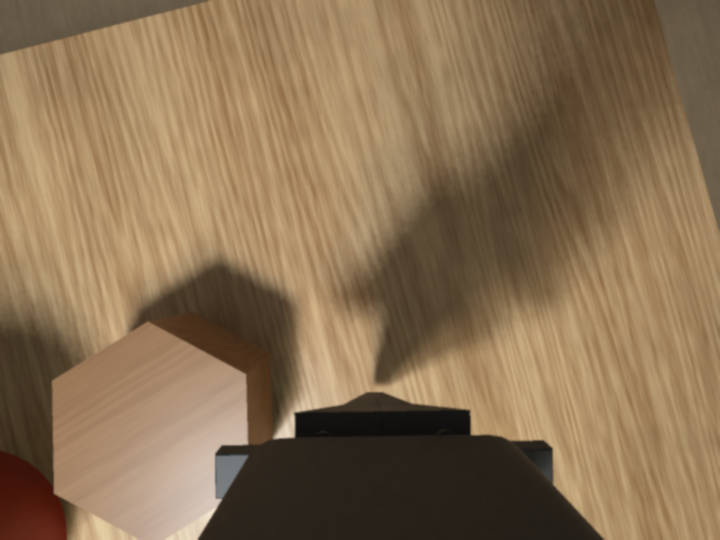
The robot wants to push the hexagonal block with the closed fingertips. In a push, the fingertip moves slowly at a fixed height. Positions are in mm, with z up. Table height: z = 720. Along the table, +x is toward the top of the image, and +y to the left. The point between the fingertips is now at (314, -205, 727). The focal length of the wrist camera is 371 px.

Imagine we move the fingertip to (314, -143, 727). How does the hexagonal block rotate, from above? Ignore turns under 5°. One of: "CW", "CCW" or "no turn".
no turn

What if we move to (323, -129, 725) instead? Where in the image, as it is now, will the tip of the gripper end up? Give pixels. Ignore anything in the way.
(211, 375)
